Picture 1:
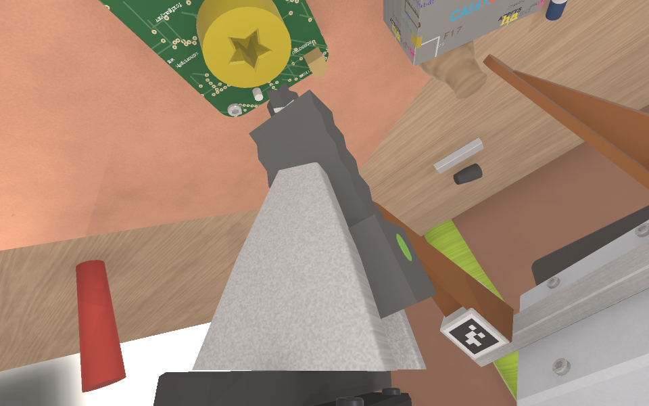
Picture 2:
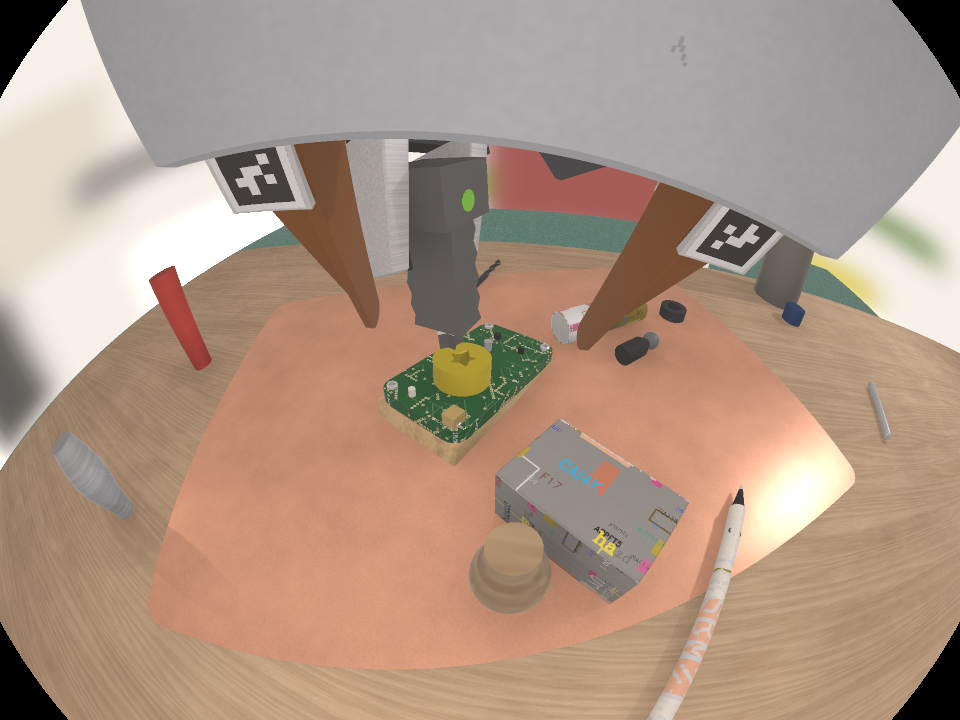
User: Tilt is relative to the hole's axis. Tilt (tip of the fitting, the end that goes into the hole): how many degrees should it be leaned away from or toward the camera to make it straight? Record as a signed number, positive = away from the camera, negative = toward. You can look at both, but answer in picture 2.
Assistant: -5°

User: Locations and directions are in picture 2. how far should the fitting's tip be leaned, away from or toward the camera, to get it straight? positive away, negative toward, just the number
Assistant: -5°

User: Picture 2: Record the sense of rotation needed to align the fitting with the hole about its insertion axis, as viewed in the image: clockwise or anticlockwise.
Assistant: clockwise

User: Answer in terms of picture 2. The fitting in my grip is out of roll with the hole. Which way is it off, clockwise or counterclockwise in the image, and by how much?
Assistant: Counterclockwise, by 8°.

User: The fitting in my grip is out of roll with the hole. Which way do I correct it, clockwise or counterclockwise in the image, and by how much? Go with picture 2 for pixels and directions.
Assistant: Clockwise, by 8°.

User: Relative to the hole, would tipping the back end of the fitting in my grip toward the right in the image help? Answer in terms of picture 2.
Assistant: Yes

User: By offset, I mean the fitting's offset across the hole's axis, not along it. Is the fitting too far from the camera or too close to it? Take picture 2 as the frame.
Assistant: Too close to the camera, by 8.8 mm.

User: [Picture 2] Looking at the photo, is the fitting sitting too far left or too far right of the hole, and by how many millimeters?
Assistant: Too far left, 5.1 mm
